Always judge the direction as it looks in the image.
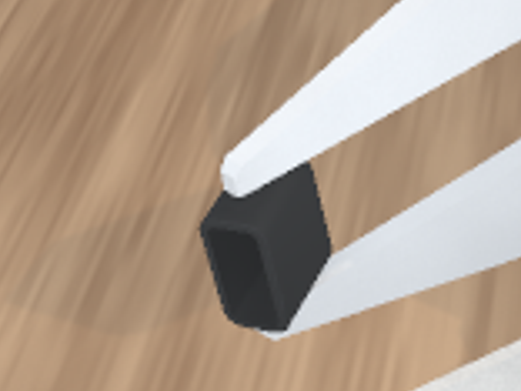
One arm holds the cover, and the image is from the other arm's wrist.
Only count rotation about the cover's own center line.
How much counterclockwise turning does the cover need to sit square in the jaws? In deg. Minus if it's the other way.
-1
